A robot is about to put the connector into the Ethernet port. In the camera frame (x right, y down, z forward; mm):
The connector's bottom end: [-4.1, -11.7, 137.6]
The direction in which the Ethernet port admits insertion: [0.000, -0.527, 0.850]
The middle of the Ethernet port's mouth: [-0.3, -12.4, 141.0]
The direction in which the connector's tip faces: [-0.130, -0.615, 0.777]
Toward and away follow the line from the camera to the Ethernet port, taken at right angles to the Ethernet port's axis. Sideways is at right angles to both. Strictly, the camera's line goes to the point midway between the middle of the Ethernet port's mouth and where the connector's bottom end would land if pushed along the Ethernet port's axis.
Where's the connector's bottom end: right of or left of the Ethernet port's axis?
left
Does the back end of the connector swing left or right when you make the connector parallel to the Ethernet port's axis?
left
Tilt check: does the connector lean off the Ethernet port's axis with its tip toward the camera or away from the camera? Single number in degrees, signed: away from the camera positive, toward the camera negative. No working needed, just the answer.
-6
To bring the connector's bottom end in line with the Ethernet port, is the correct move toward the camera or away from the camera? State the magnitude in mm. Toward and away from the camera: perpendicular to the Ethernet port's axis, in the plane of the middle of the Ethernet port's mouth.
away, 1.0 mm
